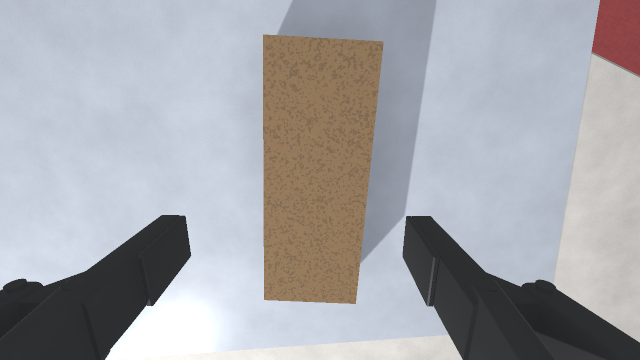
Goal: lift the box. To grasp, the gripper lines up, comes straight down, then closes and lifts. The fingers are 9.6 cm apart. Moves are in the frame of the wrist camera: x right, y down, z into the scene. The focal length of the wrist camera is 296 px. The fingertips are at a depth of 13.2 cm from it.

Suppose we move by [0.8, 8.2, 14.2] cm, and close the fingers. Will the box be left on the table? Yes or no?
Yes

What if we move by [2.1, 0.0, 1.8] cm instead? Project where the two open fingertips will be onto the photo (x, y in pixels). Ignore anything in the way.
[246, 229] and [435, 229]

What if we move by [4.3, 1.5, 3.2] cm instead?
[291, 252] and [464, 252]

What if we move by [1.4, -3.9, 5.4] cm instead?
[249, 158] and [401, 158]

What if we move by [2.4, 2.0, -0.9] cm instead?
[236, 288] and [466, 289]

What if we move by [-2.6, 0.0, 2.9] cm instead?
[165, 225] and [341, 225]

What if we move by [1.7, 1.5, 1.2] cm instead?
[235, 261] and [431, 261]

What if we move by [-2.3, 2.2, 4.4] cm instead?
[183, 258] and [344, 258]

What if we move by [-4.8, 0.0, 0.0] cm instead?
[80, 236] and [295, 236]
